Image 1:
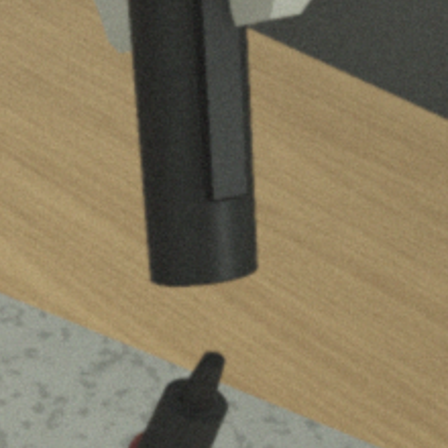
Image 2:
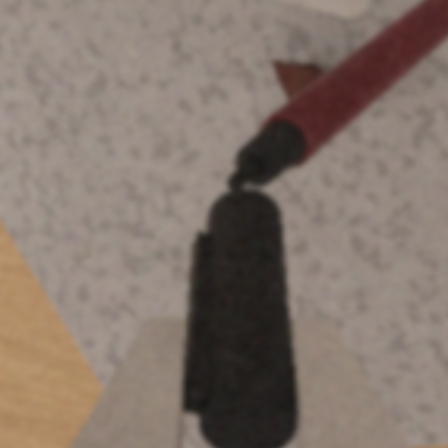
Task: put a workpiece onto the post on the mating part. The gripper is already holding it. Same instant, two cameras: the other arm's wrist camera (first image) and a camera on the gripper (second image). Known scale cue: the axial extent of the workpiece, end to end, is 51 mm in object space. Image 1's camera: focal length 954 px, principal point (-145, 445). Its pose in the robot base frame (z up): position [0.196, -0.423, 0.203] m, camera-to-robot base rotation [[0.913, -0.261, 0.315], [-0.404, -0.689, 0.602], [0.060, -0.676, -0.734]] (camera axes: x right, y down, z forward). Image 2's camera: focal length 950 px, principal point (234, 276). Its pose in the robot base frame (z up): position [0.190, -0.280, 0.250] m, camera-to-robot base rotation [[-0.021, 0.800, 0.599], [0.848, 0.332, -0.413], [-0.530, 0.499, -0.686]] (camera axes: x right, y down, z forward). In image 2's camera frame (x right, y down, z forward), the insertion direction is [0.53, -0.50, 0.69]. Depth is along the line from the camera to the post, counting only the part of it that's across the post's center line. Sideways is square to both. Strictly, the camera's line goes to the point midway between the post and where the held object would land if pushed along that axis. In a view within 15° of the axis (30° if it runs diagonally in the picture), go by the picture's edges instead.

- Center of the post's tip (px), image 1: (214, 358)
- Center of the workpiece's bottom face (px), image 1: (203, 275)
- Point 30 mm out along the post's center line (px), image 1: (306, 154)
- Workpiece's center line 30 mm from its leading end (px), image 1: (187, 31)
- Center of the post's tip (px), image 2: (232, 183)
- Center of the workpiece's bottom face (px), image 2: (244, 219)
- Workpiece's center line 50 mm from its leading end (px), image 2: (248, 419)
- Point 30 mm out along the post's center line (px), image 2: (135, 262)
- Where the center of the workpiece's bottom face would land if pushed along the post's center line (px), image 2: (267, 199)
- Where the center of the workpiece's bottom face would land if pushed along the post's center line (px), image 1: (184, 322)
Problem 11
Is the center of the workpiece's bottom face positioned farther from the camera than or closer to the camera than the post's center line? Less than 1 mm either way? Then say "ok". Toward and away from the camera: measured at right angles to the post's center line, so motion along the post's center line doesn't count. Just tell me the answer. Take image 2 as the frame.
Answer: Closer
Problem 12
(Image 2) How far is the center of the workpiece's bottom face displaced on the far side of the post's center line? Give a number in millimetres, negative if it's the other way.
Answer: -4
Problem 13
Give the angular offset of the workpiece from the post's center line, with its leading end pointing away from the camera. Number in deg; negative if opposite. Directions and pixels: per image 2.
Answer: 22.1
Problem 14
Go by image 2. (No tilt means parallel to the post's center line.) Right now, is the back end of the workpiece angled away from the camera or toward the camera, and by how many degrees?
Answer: Toward the camera, 22.1 degrees
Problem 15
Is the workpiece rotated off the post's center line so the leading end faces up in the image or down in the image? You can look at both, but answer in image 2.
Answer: Up
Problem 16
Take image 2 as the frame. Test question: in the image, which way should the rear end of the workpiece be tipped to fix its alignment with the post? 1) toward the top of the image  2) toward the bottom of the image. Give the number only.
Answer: 1
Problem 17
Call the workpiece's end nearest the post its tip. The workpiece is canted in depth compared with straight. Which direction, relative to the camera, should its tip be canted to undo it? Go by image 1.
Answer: Away from the camera
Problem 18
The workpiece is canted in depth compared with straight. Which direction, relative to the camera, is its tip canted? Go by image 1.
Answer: Toward the camera
